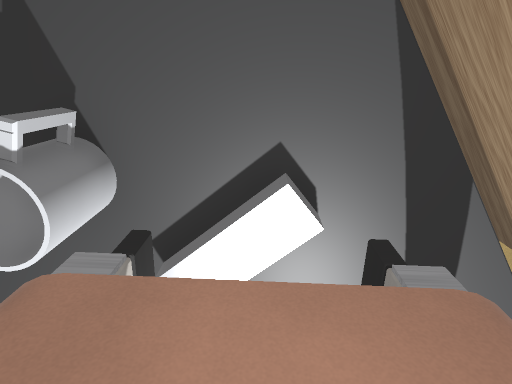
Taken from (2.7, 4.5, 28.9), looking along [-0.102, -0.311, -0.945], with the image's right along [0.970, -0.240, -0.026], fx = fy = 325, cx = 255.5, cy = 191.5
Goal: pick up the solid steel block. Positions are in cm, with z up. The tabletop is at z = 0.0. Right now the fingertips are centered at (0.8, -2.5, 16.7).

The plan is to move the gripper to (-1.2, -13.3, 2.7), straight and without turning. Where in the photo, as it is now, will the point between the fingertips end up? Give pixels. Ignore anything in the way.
(268, 283)

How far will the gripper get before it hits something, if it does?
About 17.0 cm

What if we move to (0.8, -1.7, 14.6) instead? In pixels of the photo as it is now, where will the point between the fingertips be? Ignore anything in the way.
(254, 221)

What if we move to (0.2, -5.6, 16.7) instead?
(261, 319)

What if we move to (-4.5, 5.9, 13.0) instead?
(108, 88)

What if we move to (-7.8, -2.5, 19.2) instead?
(40, 337)
